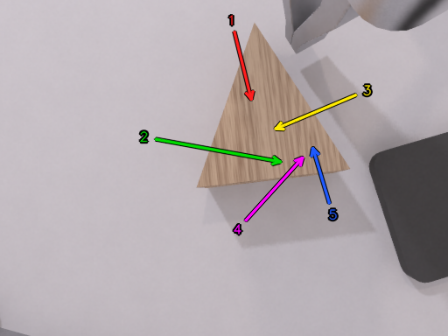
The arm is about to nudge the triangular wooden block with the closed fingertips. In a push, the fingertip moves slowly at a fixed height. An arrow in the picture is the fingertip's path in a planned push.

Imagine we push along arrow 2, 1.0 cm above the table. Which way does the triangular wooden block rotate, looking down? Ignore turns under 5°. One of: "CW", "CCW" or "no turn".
CCW
